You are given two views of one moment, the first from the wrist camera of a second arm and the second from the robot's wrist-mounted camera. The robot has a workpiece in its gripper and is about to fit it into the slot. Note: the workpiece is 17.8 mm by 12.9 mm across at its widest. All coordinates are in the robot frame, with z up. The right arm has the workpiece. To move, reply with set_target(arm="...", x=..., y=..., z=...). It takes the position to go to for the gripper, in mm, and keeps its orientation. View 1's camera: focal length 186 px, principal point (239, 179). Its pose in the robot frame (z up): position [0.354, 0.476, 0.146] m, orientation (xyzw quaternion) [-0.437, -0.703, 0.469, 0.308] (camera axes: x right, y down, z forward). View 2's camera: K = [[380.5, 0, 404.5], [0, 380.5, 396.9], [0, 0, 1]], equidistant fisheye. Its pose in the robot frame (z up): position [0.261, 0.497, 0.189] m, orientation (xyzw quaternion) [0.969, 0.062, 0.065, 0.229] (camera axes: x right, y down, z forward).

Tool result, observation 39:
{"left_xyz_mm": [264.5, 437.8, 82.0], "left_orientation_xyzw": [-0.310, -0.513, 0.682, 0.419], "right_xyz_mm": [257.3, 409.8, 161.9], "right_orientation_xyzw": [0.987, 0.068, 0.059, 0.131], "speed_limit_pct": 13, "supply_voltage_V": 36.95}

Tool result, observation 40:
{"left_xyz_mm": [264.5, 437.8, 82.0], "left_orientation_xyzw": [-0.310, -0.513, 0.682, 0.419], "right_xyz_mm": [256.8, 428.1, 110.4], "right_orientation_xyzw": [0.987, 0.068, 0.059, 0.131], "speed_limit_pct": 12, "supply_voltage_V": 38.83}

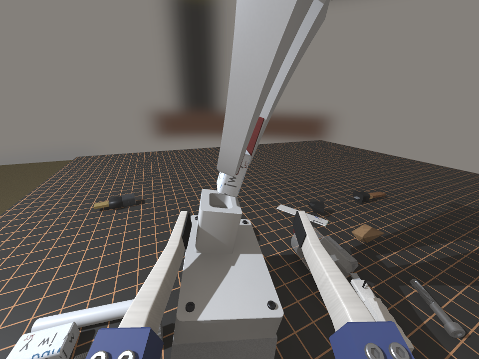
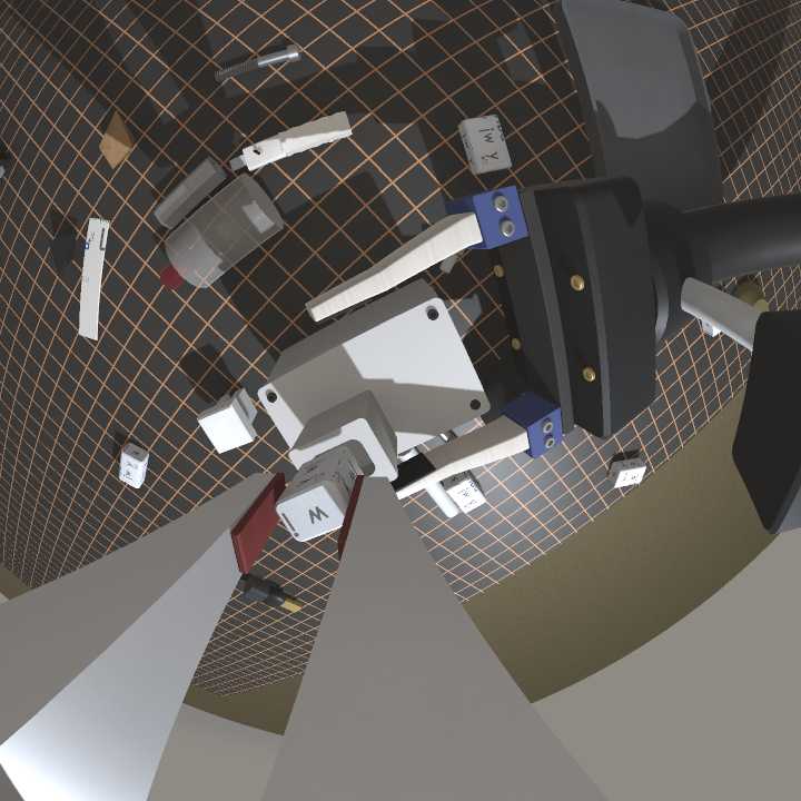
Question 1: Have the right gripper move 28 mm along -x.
set_target(arm="right", x=228.8, y=428.1, z=110.4)

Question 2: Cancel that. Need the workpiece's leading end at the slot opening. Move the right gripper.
set_target(arm="right", x=260.0, y=425.4, z=103.4)

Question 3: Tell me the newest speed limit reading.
12%
